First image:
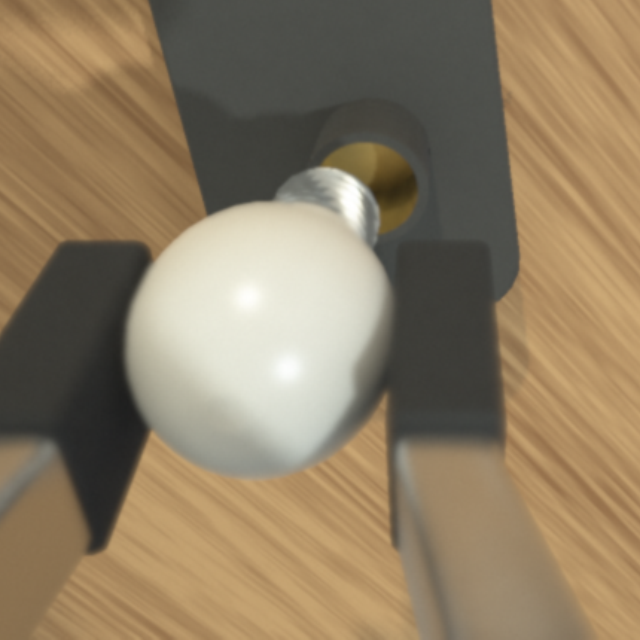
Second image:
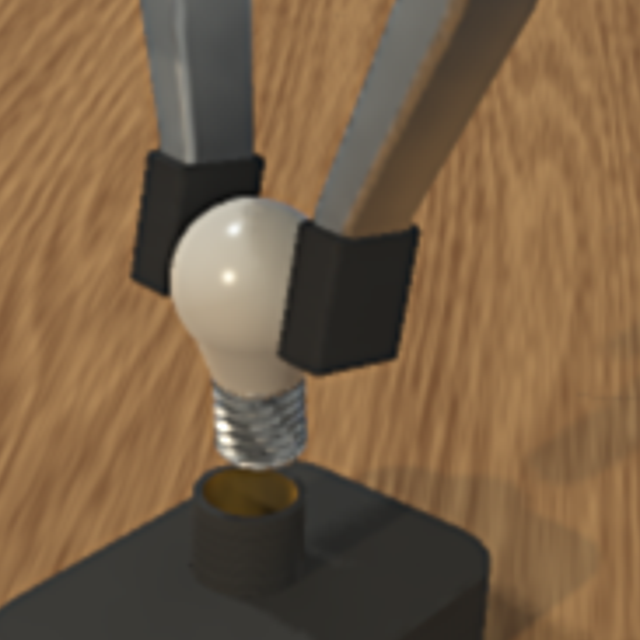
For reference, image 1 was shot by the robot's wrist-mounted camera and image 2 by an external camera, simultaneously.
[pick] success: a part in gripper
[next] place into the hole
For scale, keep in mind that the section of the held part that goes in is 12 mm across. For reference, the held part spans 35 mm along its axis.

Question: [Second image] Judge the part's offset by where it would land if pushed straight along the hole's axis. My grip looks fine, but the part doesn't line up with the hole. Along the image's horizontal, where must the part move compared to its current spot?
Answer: To the left of it.
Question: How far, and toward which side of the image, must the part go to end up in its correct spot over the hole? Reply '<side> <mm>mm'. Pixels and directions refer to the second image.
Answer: left 1.3mm
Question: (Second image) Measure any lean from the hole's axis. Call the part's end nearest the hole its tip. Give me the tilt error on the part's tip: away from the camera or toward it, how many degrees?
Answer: Away from the camera, 7°
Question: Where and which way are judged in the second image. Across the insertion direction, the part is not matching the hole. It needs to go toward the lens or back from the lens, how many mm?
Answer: Back from the lens, 3.5 mm.
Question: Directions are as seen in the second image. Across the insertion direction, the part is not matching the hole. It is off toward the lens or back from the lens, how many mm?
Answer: Toward the lens, 3.5 mm.
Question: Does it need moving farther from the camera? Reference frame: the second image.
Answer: Yes.
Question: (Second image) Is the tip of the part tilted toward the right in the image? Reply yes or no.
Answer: yes
